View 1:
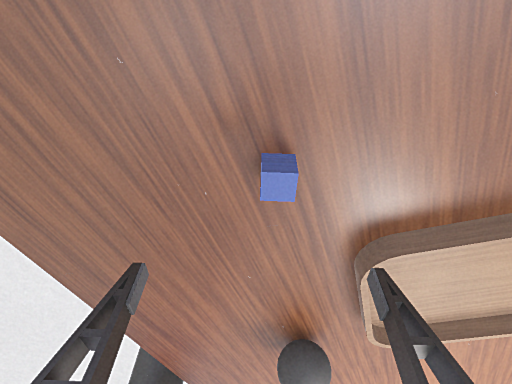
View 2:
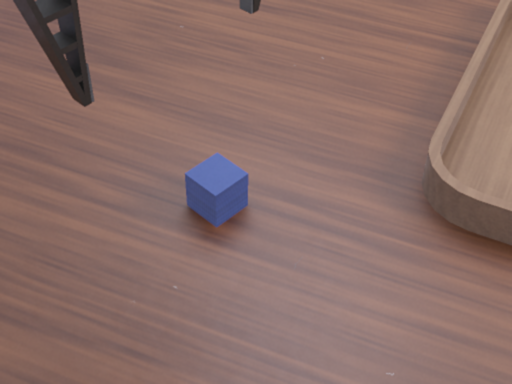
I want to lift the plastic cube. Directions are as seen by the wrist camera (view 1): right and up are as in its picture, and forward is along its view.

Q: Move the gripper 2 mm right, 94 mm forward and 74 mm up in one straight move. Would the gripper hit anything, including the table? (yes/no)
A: yes
